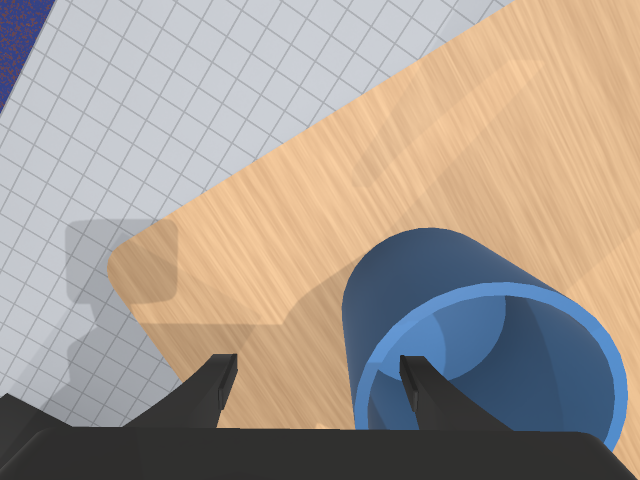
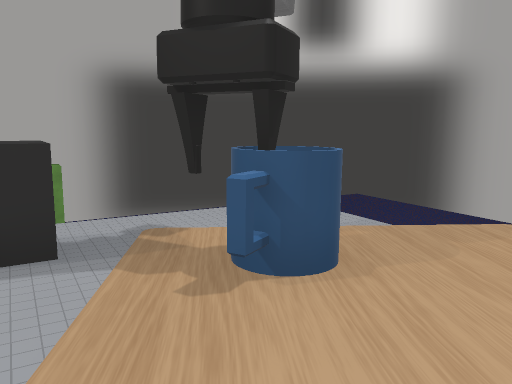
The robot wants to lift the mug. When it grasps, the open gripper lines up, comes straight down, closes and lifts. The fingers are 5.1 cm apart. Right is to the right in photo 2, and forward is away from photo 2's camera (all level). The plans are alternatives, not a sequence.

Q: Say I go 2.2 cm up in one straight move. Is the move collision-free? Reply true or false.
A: true

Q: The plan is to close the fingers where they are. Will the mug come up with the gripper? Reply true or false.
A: true

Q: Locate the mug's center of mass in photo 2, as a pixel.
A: [281, 214]
